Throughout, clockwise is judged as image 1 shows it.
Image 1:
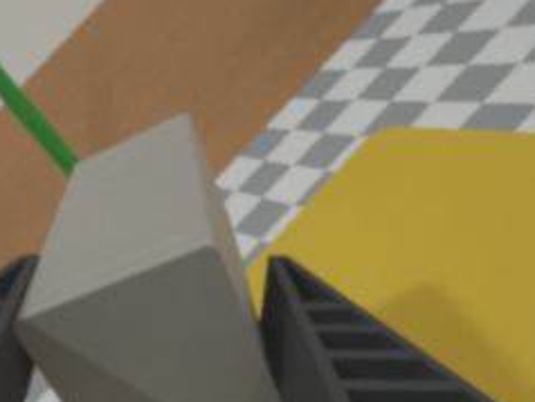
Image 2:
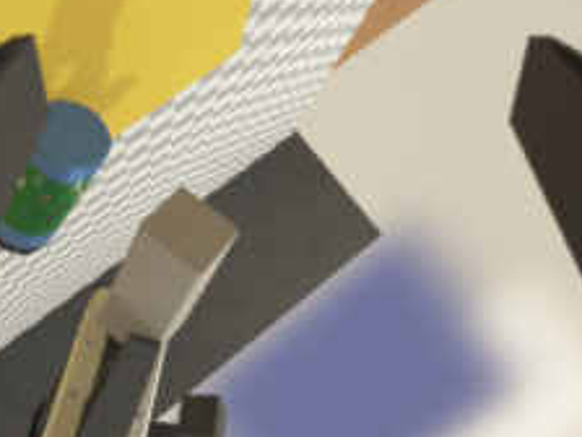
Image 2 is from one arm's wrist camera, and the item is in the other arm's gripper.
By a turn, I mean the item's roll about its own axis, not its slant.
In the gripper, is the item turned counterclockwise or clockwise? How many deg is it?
24 degrees counterclockwise
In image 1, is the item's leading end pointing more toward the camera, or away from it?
Away
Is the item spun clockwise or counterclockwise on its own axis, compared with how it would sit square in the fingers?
Counterclockwise
